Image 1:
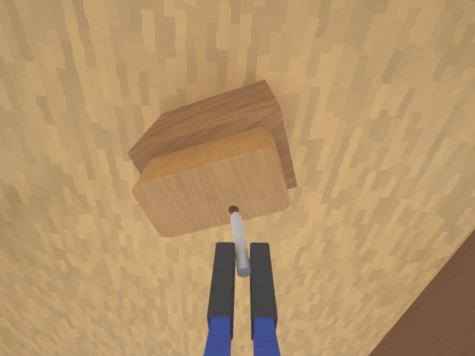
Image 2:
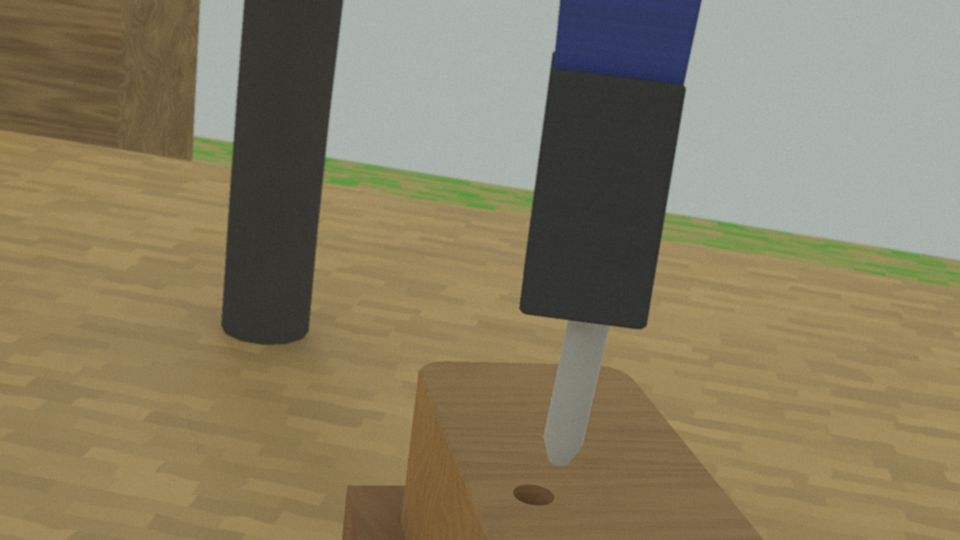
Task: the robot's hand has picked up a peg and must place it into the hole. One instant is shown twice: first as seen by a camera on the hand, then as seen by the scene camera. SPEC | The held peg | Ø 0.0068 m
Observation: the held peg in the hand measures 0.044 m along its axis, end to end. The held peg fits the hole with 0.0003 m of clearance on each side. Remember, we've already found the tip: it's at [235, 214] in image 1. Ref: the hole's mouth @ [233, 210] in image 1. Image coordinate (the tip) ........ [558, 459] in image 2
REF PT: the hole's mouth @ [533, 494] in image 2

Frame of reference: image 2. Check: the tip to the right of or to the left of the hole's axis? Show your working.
Tip at [558, 459], hole at [533, 494]
Gap along the axis ≈ 8.0 mm
Pushed straight in, it lands at [552, 501]
Its miss has a component of 19.2 px to the right
Scale that way ≈ 5.77 px/mm
Offset = 19.2 / 5.77 = 3.3 mm
Answer: Right
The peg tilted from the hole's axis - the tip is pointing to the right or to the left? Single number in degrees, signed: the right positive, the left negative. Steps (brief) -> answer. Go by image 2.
Tip at [558, 459]
20 mm back along its center line: [581, 358]
If it were straight, that would be at [576, 352]
The difference has a component of 5.6 px to the right
At about 6.08 px/mm, that's 5.6 / 6.08 = 0.9 mm
Its rear end leans asin(0.9 / 20) = 3° that way, so its tip points to the left
Answer: -3
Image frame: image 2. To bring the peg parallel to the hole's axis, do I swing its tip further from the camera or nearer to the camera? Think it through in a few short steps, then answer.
Tip at [558, 459]
20 mm back along its center line: [581, 358]
If it were straight, that would be at [576, 352]
The difference has a component of 4.4 px nearer to the camera
At about 2.22 px/mm, that's 4.4 / 2.22 = 2.0 mm
Its rear end leans asin(2.0 / 20) = 6° that way, so its tip points further from the camera
Answer: Nearer
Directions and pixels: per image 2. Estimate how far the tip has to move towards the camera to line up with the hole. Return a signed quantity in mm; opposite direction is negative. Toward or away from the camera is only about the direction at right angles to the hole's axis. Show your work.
Image 2: tip at [558, 459], hole at [533, 494]
Image 1: tip at [235, 214], hole at [233, 210]
Let g be the gap along the axis, d the offset away from image 2's camera, and s the offset to the right in image 2
s ≈ 3.3 mm
In image 2 it looks 6.5 mm out along the axis: 0.88 g + 0.47 d = 6.5
In image 1 it looks 1.2 mm across the axis (right is positive): -1.0 d + 0.02 s = 1.2
Solving: g = 8.0 mm, d = -1.1 mm
Answer: -1.1
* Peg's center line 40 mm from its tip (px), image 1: [243, 265]
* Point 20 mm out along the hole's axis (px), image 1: [233, 231]
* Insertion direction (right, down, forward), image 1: [0.00, -0.53, 0.85]
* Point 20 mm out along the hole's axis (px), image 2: [549, 390]
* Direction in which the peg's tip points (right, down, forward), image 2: [-0.16, 0.90, 0.41]
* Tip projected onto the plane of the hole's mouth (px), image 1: [235, 206]
